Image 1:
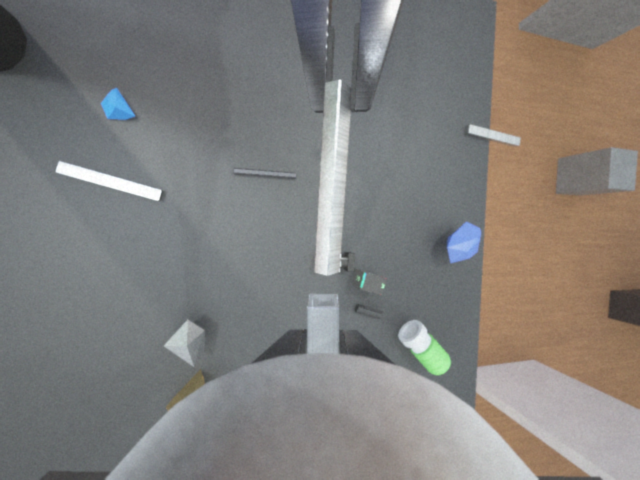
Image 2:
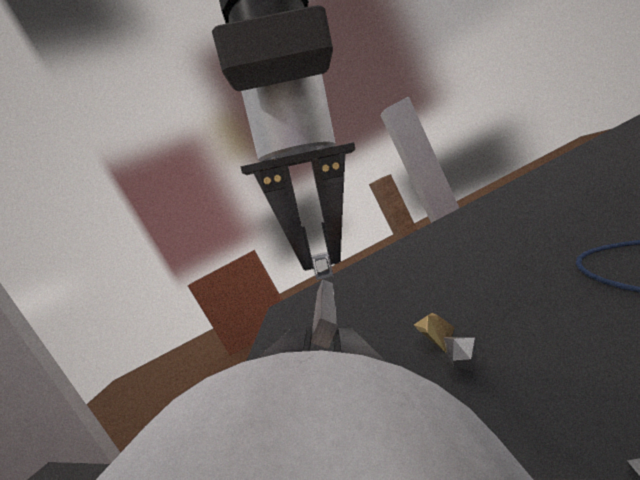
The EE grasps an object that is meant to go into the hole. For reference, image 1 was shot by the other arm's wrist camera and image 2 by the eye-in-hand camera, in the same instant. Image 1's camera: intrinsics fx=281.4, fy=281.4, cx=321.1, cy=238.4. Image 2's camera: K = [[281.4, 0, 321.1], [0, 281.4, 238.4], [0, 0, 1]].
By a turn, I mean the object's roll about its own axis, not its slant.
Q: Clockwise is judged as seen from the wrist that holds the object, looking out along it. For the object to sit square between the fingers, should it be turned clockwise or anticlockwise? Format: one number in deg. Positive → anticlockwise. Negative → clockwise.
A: 20
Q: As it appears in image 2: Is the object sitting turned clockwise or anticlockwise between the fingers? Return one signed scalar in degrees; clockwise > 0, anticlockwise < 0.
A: 20
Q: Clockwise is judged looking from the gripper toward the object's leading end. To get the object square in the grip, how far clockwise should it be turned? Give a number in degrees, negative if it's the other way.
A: -20
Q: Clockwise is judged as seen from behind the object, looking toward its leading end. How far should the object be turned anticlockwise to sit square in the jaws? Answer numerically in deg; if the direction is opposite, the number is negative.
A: 20
